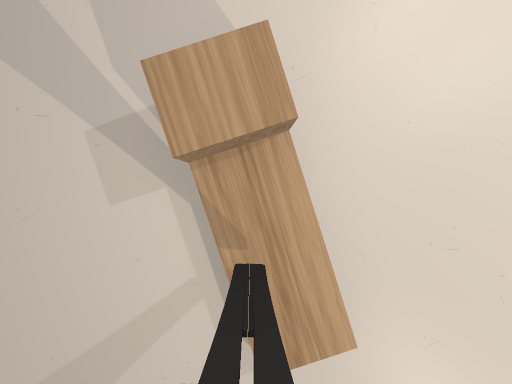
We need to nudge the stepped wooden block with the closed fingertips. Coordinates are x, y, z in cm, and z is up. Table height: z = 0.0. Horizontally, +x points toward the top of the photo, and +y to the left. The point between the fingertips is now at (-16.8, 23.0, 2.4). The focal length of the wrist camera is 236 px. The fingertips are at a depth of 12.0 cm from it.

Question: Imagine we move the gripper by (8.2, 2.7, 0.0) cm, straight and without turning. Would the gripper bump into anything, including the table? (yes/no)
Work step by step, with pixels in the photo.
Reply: Path of the gripper's tip: (249, 266) to (194, 103)
Height above the table: 2.4 cm to 2.4 cm
After 5.8 cm, a finger hits the stepped wooden block at (197, 155).
Answer: yes

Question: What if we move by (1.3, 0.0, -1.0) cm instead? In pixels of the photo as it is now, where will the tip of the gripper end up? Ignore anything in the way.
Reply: (249, 237)

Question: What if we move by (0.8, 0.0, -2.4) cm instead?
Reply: (250, 239)

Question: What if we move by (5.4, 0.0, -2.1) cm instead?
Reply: (250, 163)

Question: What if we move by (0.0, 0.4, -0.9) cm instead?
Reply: (242, 260)

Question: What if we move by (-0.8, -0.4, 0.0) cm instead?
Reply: (258, 282)

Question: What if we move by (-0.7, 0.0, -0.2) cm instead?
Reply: (249, 279)
